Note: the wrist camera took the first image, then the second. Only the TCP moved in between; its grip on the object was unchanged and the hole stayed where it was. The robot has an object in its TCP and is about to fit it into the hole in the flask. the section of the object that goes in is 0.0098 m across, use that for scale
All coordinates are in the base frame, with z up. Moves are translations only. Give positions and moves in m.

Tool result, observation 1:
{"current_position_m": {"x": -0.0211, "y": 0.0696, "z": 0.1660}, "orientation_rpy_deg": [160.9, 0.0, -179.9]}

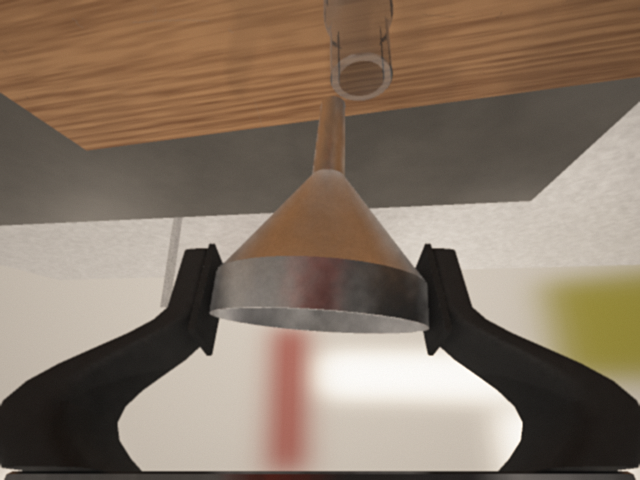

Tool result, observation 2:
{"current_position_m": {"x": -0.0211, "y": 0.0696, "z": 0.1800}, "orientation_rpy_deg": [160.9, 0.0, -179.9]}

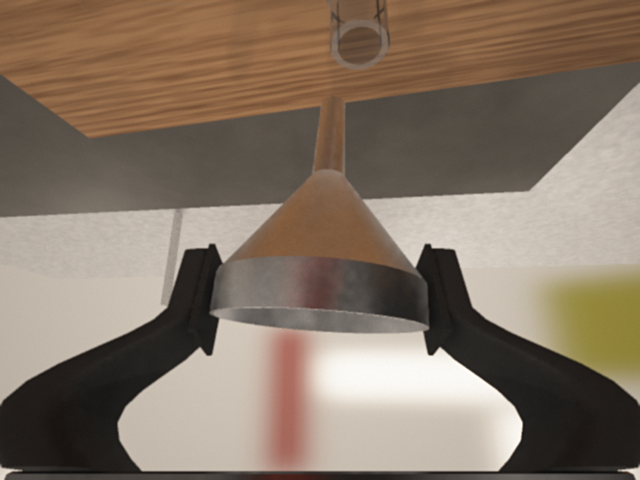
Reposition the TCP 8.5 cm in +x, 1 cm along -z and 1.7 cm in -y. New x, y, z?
{"x": 0.0639, "y": 0.0526, "z": 0.1700}
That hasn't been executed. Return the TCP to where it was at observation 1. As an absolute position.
{"x": -0.0211, "y": 0.0696, "z": 0.1660}
